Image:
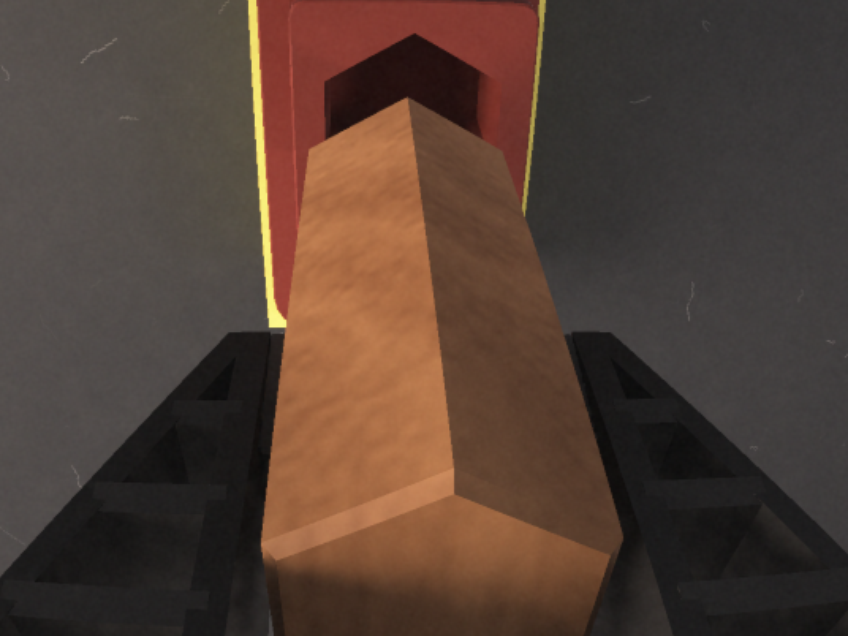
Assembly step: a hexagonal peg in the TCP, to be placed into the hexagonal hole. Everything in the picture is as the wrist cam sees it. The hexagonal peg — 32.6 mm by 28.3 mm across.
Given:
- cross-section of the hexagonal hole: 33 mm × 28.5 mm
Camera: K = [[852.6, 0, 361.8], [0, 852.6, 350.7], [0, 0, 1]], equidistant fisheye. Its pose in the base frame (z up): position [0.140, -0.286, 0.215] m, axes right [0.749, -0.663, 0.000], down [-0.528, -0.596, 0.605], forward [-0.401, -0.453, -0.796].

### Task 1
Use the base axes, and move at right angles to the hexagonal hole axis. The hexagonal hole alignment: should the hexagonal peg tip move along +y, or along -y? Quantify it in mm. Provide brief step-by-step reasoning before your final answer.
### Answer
Move right ≈ 2.4 mm, along [0.83, -0.56, 0.00]
Move to the far side ≈ -4.7 mm, along [-0.56, -0.83, 0.00]
y: 2.4 × -0.56 + -4.7 × -0.83 = 2.6 mm
=> 2.6 mm +y
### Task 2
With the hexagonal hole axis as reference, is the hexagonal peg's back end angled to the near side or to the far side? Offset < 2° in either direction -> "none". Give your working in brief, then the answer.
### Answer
If it were straight, the hexagonal peg would be seen about 27° from end-on
It's seen about 27° from end-on
Its back end leans 27 - 27 = 0°
=> none
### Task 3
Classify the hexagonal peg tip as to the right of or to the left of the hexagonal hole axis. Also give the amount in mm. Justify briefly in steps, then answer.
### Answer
Tip at (404, 195), hexagonal hole at (412, 128)
Gap along the axis ≈ 14.5 mm
Pushed straight in, it lands at (400, 156)
Its miss has a component of 14.6 px left
Scale that way ≈ 6.06 px/mm
Offset = 14.6 / 6.06 = 2.4 mm
=> 2.4 mm left
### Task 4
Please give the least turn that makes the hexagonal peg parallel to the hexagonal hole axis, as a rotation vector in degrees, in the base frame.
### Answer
[0, 0, 0]
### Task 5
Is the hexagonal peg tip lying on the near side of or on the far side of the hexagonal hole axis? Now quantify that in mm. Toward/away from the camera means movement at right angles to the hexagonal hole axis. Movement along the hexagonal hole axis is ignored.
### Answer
4.7 mm to the far side
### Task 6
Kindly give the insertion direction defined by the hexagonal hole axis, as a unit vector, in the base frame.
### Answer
[0.00, 0.00, -1.00]
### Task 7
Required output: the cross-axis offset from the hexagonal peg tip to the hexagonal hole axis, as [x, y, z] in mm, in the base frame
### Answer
[4.6, 2.5, 0.0]
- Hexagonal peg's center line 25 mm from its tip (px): (412, 284)
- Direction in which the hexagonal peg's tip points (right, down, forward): [0.00, -0.60, 0.80]
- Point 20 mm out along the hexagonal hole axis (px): (419, 181)
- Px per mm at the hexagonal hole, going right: 6.1
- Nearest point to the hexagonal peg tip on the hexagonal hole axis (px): (417, 165)
